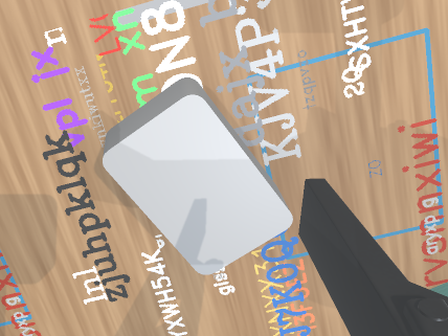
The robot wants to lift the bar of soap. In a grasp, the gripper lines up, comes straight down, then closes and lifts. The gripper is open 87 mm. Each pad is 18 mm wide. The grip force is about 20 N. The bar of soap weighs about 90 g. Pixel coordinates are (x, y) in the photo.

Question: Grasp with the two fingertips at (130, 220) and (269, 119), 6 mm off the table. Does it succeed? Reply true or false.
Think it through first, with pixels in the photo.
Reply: Way in: clear.
The fingers overlap it by 19 mm from their tips.
Width at the pads: 54 mm
Once gripped, the pads press on it head-on.
Weight: about 90 g
Center of mass: (196, 178), 1 mm horizontally from the middle of where it's gripped
The pads can hold that.
Answer: true
